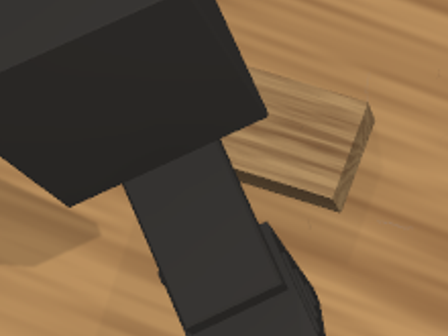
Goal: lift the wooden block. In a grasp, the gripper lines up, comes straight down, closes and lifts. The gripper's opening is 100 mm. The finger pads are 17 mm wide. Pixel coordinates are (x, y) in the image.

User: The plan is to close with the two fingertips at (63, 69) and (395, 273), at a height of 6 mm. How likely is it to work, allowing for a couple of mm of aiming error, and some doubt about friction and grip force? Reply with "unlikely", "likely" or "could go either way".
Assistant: could go either way
